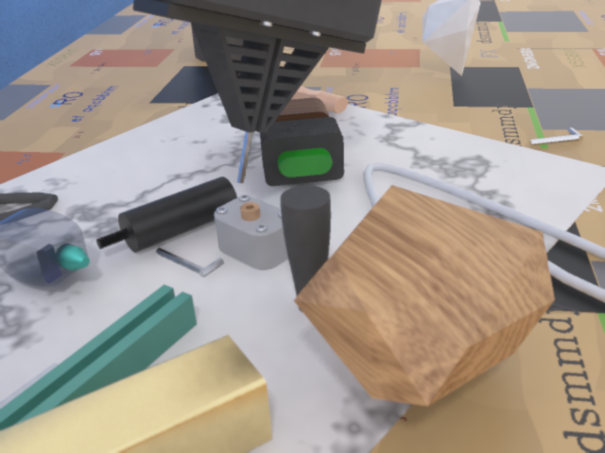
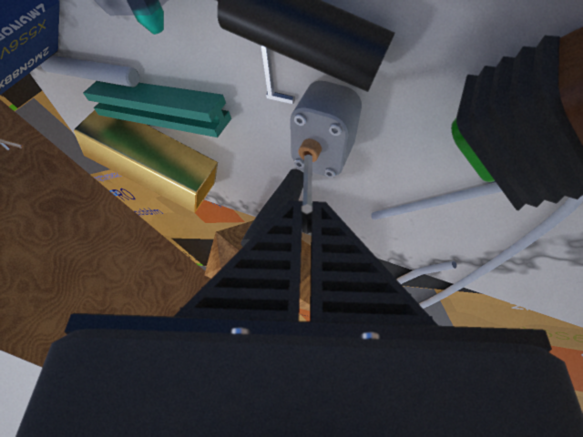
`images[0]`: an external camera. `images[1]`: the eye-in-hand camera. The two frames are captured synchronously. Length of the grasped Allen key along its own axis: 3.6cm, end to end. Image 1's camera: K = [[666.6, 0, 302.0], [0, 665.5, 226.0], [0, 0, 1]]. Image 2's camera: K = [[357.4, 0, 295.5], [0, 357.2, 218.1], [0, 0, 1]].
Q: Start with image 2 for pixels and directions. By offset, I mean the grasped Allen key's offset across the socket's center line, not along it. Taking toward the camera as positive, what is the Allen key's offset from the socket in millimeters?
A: 9.7 mm
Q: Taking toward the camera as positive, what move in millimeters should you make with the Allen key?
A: -9.7 mm
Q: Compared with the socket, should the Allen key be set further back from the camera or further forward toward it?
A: Further back
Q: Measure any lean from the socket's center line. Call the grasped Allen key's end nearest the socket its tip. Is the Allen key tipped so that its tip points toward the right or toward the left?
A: Its tip points toward the left.
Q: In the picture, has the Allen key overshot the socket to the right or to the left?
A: It has overshot to the right.
